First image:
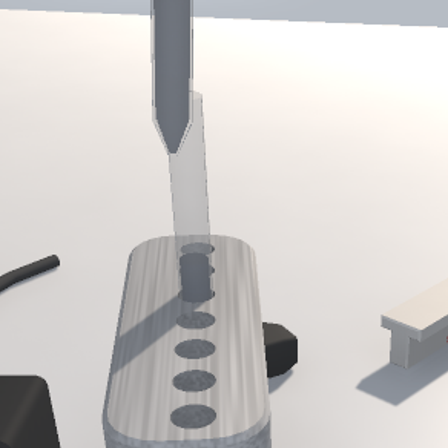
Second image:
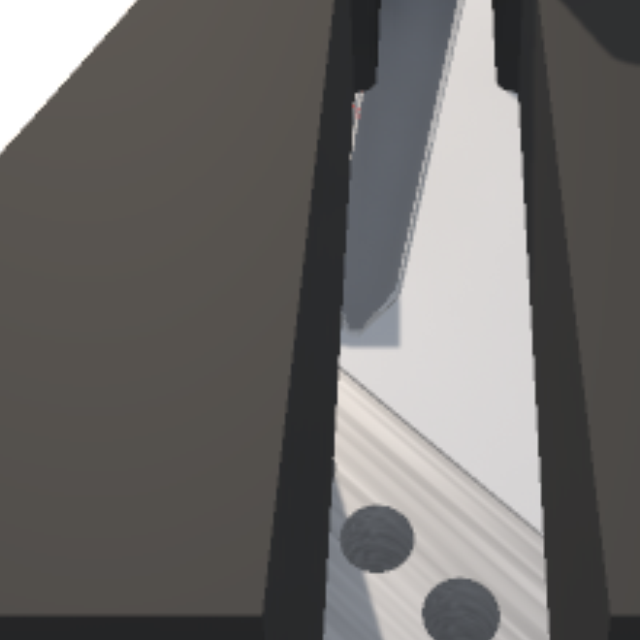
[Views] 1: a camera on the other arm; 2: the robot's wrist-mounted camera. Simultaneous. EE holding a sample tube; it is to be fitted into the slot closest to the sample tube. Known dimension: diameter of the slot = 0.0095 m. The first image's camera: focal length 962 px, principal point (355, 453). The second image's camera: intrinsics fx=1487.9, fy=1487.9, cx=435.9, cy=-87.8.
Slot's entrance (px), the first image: (195, 320)
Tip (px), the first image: (172, 155)
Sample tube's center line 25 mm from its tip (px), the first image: (172, 37)
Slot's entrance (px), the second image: (377, 538)
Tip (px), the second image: (354, 328)
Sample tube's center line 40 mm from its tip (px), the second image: (407, 55)
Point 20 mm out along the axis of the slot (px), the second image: (381, 438)
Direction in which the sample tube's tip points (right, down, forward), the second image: [-0.16, 0.82, 0.55]
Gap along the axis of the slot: 39.5 mm
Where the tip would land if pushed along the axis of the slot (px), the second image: (348, 538)
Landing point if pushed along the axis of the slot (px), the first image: (185, 315)
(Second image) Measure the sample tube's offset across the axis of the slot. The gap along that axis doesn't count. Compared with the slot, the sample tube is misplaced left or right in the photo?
Left
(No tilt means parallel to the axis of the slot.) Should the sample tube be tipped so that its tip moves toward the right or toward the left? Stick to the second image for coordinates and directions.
Its tip should move toward the right.
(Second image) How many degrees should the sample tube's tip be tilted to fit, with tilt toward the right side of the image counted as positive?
6°
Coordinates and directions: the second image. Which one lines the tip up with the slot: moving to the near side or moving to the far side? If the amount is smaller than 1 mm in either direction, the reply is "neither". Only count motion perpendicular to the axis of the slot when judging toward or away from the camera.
neither
